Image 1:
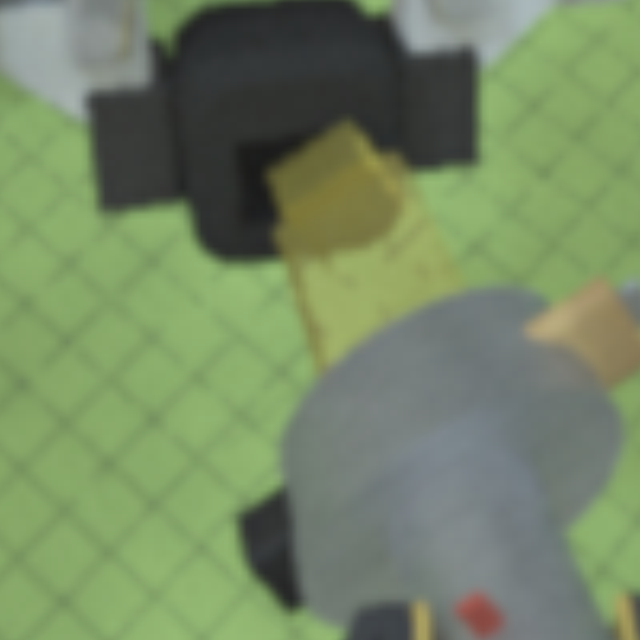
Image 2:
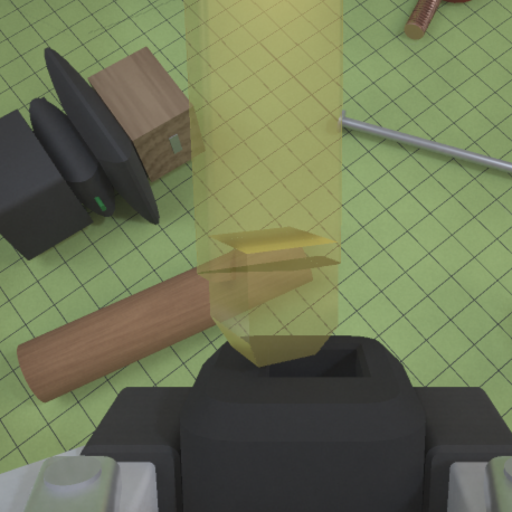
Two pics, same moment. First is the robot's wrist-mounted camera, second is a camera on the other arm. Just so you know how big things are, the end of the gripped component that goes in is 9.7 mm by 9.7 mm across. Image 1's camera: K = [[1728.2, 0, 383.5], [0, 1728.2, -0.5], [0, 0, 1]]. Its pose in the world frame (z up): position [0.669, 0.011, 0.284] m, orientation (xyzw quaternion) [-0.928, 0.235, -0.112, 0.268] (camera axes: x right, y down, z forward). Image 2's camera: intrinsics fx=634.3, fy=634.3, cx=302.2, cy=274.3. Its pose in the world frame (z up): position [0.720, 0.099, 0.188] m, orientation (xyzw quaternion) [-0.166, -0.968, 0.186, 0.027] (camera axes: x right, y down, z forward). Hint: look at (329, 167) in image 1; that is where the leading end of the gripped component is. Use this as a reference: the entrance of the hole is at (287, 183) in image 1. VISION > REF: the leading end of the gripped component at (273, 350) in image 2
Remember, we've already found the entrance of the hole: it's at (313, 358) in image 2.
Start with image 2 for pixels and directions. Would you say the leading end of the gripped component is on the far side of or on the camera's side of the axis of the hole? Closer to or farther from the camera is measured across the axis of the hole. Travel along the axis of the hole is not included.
camera's side
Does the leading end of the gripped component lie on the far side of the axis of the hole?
no
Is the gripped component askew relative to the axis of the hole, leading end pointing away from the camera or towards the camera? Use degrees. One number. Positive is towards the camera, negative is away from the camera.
-3.4
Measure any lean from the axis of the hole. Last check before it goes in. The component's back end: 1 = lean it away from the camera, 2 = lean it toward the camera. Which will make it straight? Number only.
1
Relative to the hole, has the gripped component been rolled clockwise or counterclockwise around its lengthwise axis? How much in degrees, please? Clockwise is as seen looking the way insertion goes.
counterclockwise, 29.7°
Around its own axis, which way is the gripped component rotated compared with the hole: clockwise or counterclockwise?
counterclockwise
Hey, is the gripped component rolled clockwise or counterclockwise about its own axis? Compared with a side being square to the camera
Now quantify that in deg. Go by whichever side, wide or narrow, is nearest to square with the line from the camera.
counterclockwise, 26.8°
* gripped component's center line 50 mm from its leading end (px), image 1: (436, 441)
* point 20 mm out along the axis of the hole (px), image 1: (317, 286)
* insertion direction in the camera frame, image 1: [-0.19, -0.39, 0.90]
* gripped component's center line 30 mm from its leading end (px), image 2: (267, 46)
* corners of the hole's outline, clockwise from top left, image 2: (269, 344), (356, 344), (365, 375), (264, 375)
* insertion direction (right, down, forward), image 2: [0.00, 0.98, 0.20]
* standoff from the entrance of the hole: 1.7 mm
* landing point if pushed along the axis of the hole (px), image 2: (273, 365)
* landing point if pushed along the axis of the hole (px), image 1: (326, 159)
